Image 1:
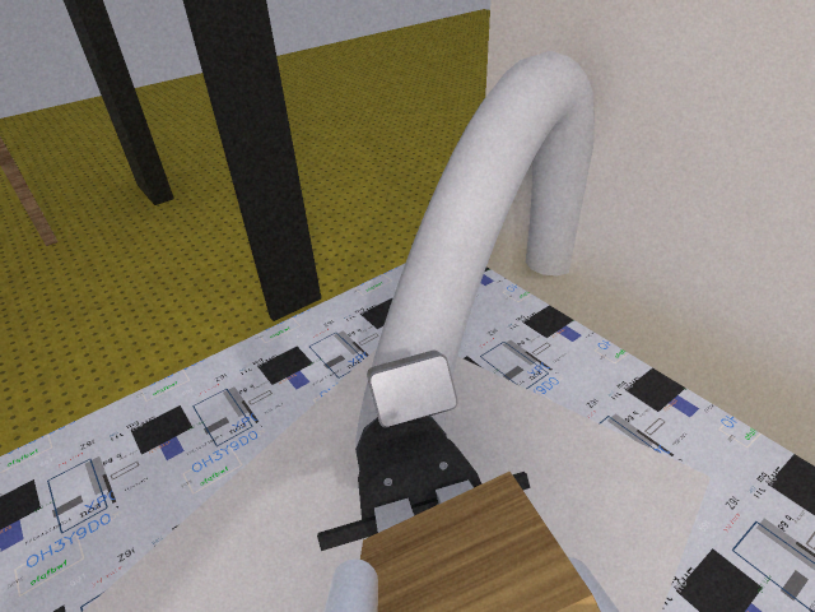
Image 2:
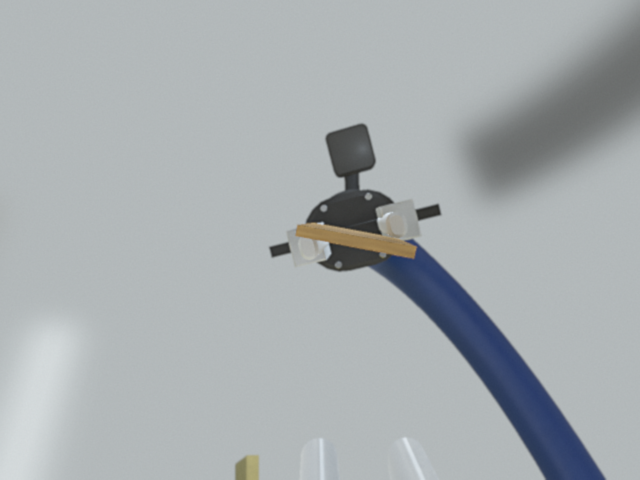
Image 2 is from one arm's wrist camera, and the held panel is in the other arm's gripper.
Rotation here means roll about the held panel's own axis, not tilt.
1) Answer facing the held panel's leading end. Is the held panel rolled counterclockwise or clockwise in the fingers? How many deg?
clockwise, 25°
